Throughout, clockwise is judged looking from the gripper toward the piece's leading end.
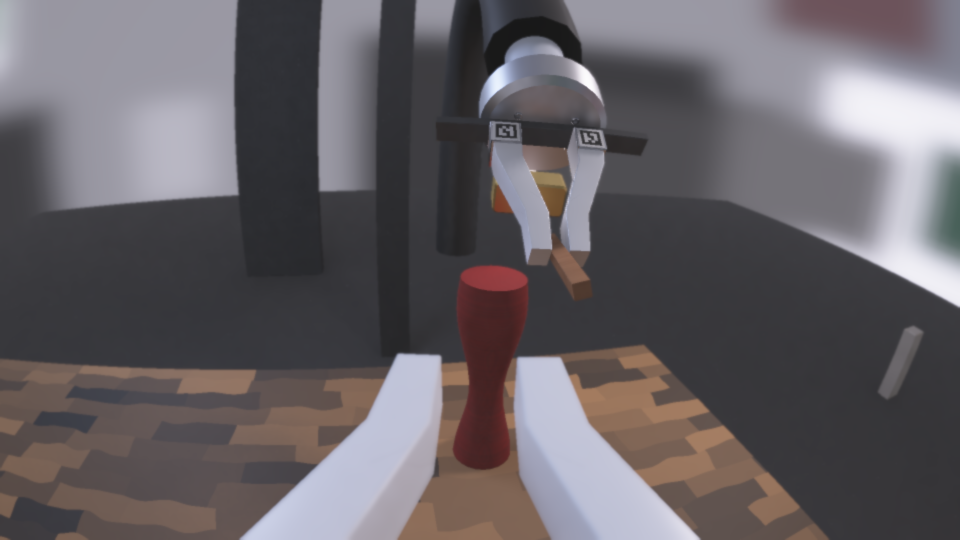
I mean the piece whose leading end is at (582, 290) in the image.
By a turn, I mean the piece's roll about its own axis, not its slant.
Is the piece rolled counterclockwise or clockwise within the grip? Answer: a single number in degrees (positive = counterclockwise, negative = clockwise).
-16.7
